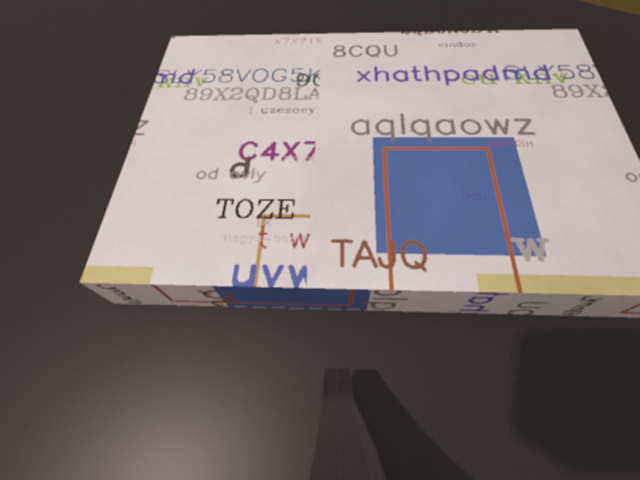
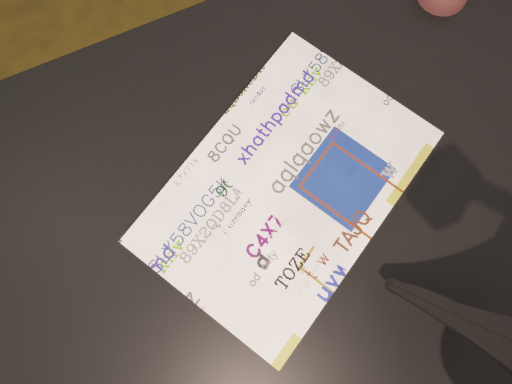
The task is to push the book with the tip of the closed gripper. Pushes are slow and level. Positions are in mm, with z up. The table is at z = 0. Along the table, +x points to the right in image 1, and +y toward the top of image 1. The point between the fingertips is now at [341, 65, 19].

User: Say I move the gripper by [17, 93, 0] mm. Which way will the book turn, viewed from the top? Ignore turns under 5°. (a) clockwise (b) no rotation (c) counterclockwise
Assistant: b
